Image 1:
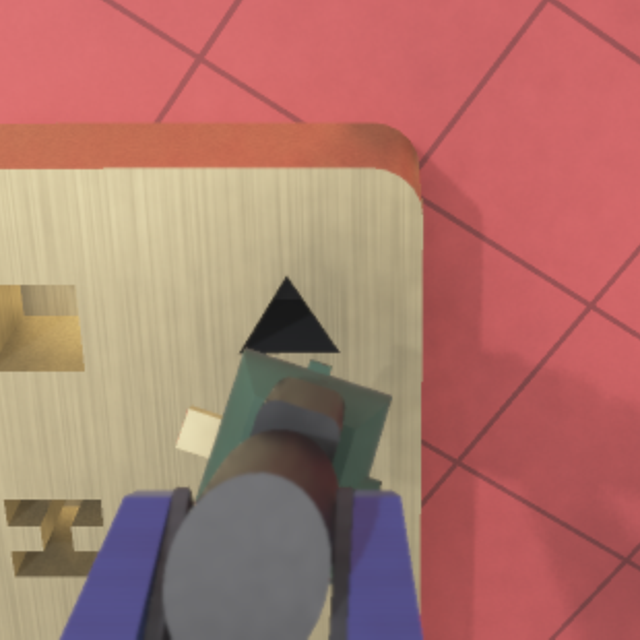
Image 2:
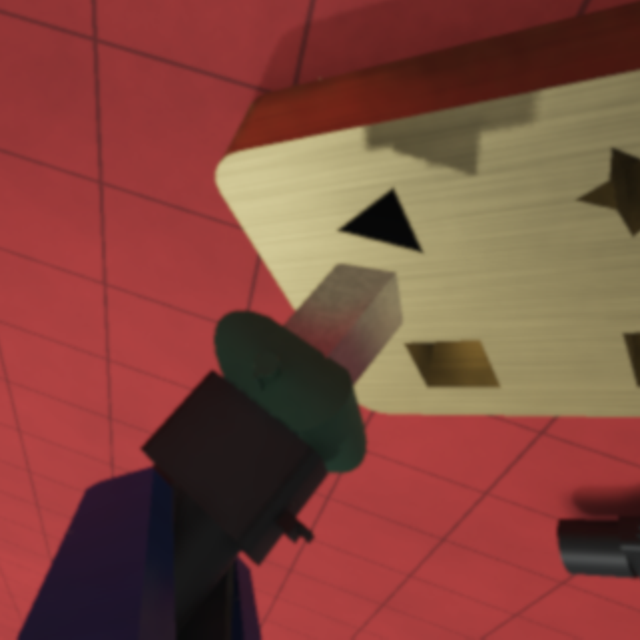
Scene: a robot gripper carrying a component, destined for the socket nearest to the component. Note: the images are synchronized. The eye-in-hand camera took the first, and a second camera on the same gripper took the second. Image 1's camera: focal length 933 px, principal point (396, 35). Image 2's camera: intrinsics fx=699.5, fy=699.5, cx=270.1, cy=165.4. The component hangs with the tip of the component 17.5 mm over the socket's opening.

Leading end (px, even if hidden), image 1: (304, 425)
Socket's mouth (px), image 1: (288, 327)
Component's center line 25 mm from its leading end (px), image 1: (286, 473)
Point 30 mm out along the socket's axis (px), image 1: (263, 467)
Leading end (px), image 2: (379, 285)
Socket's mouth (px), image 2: (383, 224)
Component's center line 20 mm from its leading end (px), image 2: (294, 387)
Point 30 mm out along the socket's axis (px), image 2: (348, 372)
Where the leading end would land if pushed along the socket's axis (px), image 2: (397, 205)
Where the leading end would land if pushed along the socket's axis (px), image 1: (314, 349)
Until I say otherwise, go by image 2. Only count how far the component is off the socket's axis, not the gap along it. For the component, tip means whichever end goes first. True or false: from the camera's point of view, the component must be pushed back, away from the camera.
True
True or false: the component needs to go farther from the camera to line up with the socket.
True
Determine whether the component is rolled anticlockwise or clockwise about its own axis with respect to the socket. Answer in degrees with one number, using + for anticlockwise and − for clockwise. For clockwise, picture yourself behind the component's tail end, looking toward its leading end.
-18
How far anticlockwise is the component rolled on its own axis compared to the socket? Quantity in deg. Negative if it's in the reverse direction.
-18
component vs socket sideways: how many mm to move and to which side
1.5 mm, left
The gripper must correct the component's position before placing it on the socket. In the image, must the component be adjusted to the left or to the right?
To the left
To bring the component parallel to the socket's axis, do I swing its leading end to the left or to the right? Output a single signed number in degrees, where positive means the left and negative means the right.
24
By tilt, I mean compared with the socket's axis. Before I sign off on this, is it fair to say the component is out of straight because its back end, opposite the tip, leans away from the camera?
Yes
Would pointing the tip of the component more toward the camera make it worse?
Yes
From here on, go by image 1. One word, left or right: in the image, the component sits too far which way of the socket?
right
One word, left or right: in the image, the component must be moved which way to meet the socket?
left
